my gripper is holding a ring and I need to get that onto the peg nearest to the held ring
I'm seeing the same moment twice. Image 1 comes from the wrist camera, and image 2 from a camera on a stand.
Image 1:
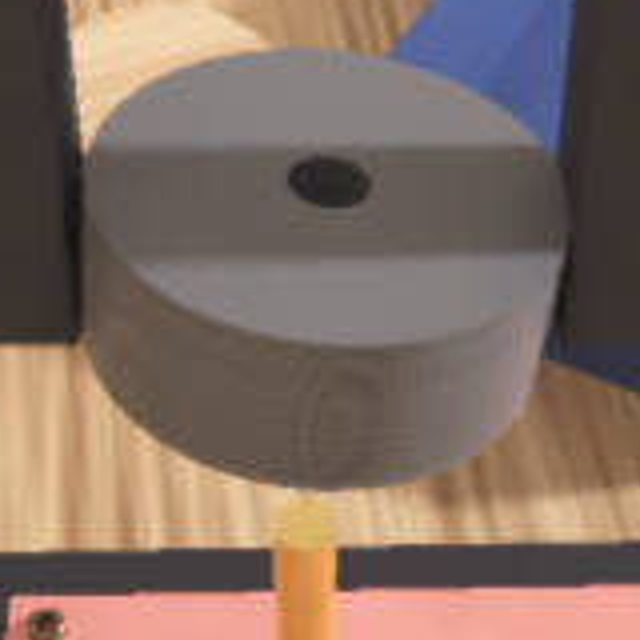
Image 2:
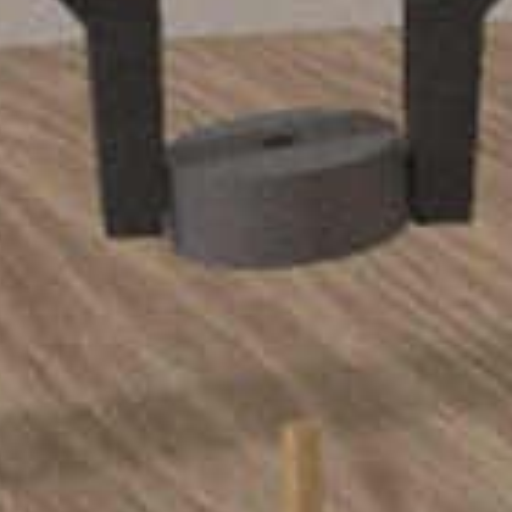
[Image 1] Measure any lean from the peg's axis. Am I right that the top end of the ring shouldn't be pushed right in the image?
Yes
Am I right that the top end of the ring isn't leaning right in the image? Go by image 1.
No
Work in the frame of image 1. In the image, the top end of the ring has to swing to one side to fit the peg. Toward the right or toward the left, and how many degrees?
Toward the left, 5.6°
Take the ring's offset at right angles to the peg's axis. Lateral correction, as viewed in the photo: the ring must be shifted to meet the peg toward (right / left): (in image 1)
Left
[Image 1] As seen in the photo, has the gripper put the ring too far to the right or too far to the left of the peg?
It has put it too far to the right.
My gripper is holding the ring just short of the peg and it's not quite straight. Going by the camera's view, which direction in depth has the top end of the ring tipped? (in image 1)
Away from the camera
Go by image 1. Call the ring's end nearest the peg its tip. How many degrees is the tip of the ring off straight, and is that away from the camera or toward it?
6.1°, toward the camera
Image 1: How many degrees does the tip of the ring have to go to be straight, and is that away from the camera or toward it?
6.1°, away from the camera
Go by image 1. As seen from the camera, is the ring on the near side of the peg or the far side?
near
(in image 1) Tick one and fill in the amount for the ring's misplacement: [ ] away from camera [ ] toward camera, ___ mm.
Toward camera, 2.1 mm
